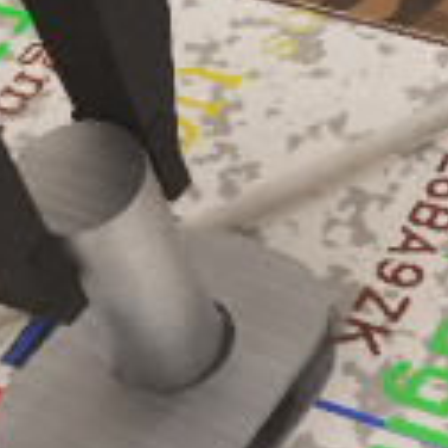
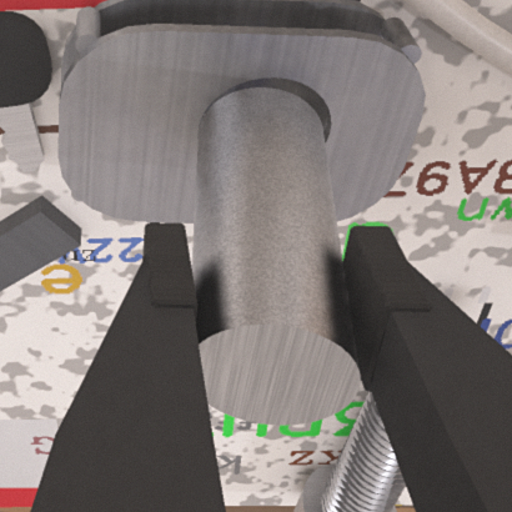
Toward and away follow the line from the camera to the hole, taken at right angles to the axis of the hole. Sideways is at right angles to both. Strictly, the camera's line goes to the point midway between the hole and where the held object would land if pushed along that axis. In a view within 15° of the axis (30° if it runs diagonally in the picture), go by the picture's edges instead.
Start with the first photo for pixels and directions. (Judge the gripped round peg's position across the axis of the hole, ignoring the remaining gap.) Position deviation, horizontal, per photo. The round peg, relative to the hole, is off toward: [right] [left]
Left
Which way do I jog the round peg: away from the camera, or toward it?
away
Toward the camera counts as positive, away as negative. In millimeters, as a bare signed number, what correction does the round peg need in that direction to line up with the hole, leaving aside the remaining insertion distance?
-1
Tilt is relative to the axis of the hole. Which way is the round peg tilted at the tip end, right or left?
Right
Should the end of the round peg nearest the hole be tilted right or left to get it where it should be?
left
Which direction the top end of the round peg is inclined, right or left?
It is inclined to the left.
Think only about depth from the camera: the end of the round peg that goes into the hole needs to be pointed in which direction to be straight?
Toward the camera
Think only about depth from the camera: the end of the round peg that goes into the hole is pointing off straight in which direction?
Away from the camera
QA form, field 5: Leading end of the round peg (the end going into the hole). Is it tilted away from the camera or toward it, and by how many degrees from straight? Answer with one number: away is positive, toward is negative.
6°
